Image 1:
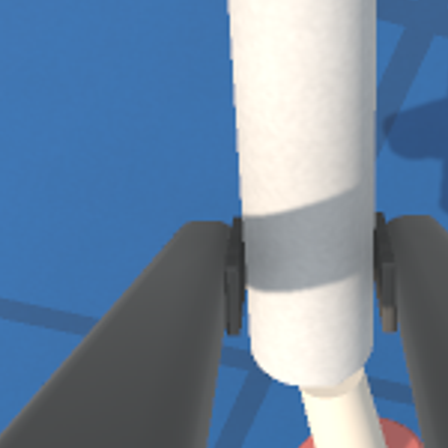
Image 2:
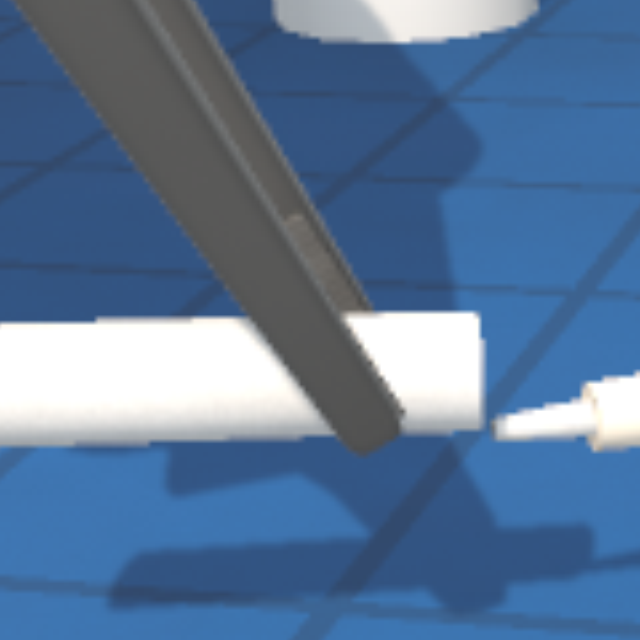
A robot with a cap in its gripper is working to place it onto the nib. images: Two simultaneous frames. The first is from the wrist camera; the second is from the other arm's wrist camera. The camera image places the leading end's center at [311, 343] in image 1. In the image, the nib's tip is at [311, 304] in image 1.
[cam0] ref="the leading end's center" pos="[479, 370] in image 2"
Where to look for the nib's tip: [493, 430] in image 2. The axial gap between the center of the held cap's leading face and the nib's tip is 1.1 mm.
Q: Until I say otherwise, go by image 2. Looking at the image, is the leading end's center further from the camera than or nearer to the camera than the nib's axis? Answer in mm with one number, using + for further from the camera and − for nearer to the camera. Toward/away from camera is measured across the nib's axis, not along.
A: -2.3

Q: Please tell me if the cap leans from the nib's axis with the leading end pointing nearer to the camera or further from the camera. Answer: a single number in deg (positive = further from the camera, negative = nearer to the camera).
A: -9

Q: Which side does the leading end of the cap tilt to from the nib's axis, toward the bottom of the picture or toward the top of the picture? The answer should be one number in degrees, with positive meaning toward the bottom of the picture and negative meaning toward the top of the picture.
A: +6

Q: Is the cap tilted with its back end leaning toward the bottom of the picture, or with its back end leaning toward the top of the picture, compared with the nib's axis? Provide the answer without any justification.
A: up

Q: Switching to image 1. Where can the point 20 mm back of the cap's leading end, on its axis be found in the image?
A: [307, 180]

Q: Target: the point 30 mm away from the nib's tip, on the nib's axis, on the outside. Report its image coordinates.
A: [243, 52]

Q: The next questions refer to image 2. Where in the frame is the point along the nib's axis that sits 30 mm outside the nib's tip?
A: [179, 473]

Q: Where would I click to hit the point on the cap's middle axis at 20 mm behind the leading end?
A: [266, 377]

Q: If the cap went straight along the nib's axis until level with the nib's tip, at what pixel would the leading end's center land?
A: [490, 369]

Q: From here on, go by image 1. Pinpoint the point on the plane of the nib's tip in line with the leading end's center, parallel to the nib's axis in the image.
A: [314, 351]

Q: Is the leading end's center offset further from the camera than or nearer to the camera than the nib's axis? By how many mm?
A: 6.1 mm nearer

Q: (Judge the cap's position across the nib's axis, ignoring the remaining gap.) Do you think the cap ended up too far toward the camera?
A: Yes

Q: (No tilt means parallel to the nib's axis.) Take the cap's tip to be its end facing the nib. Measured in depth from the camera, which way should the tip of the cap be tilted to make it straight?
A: Toward the camera

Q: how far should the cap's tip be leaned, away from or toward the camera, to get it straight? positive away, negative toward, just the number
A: -4°
